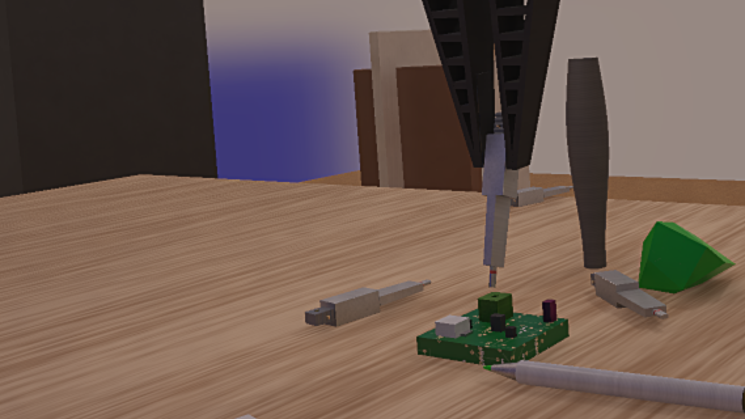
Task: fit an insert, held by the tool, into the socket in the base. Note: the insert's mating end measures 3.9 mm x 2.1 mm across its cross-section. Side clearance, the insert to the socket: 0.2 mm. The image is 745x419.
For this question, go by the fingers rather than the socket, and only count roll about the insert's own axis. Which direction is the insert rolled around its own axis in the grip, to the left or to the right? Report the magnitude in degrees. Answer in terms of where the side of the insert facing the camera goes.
Hard to tell from this view: probably between 45° left and 22° right. A closer look or another angle would help.

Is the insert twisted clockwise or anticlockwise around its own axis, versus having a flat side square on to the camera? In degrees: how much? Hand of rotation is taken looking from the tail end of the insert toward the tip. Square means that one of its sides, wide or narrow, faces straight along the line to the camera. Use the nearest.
Unclear from this view: somewhere between 77° clockwise and 10° clockwise. A closer look or another angle would help.

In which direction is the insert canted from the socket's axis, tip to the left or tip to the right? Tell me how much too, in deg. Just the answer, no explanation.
8° left

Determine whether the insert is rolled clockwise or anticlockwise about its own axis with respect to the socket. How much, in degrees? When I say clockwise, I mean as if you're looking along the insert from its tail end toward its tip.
Hard to tell from this view: somewhere between 24° clockwise and 43° anticlockwise. A closer look or another angle would help.

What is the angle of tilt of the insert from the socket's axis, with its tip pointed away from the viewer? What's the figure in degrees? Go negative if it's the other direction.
-16

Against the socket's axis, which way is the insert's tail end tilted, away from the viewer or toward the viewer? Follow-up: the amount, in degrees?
16° away

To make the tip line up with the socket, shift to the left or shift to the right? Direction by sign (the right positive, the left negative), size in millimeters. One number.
1.0

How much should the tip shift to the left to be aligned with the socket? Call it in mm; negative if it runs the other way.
-1.0

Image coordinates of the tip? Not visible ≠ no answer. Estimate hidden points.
[491, 287]

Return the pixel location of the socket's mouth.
[494, 296]

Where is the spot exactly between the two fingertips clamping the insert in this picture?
[501, 166]

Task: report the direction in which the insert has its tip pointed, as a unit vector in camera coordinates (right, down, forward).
[-0.08, 0.97, -0.23]

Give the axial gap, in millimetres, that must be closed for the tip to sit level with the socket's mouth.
5.1 mm

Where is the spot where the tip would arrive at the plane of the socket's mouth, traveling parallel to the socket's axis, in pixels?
[492, 299]

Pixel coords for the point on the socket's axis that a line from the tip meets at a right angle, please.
[494, 284]
